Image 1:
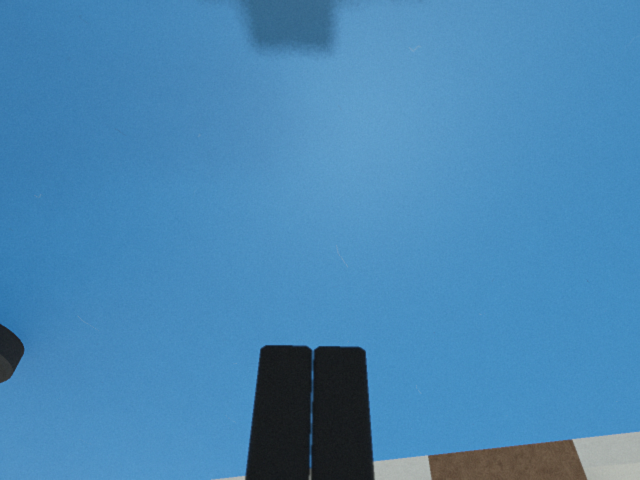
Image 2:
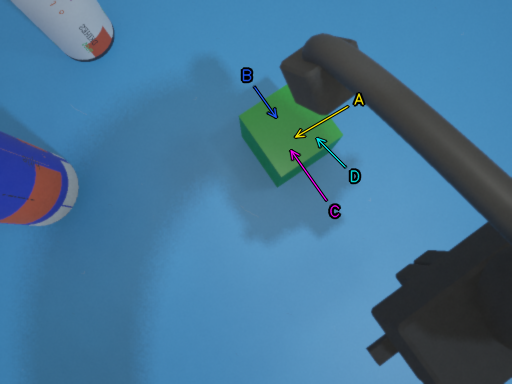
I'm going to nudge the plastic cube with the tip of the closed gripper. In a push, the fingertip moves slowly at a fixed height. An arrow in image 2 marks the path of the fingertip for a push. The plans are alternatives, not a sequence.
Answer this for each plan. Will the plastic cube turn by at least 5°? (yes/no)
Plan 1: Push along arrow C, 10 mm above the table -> no
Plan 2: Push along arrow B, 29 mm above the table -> no
